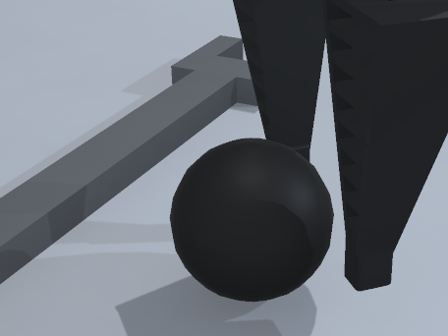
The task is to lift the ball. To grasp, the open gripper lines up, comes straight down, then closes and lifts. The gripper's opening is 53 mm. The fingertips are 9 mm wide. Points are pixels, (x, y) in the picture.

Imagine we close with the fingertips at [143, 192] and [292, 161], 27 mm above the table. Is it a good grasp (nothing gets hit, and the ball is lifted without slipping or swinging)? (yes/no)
no
